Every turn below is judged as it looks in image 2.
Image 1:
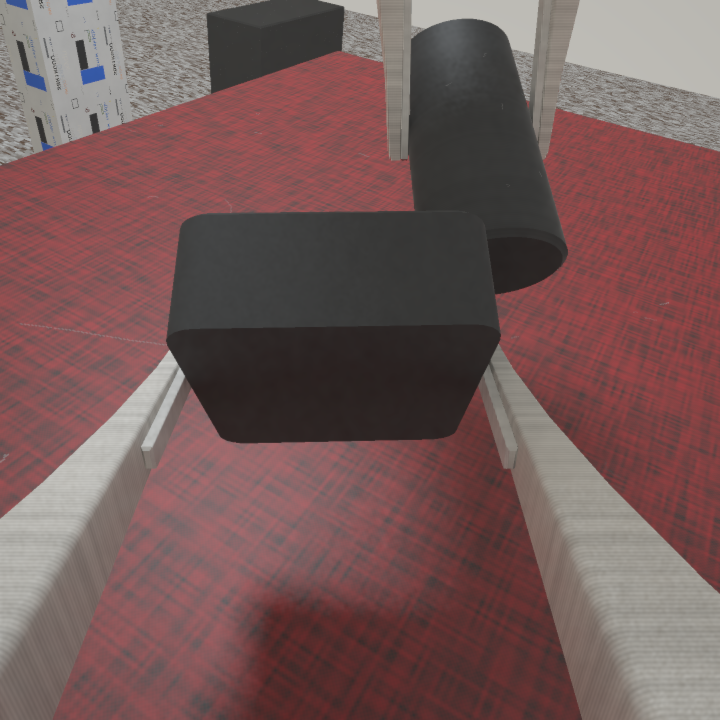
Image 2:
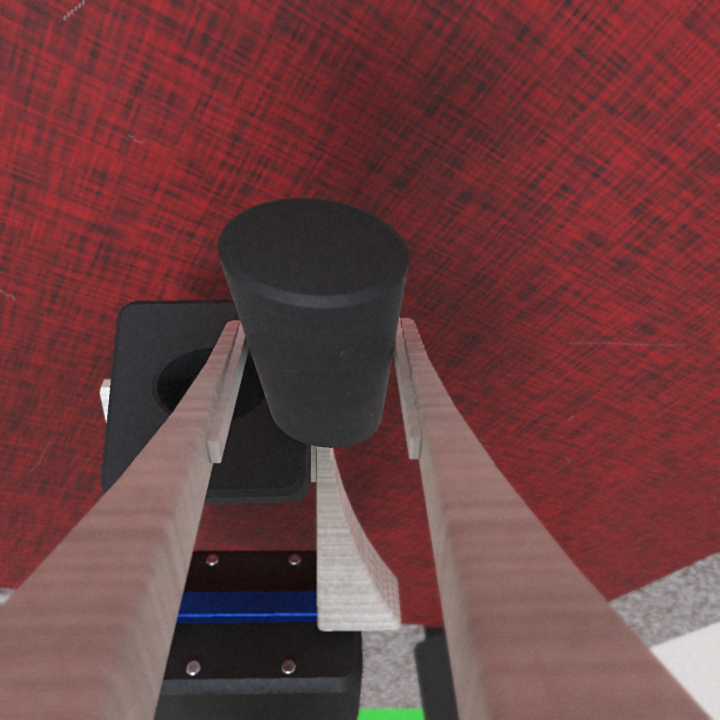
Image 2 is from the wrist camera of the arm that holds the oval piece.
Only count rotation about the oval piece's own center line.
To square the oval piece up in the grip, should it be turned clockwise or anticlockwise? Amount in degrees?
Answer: 9° anticlockwise
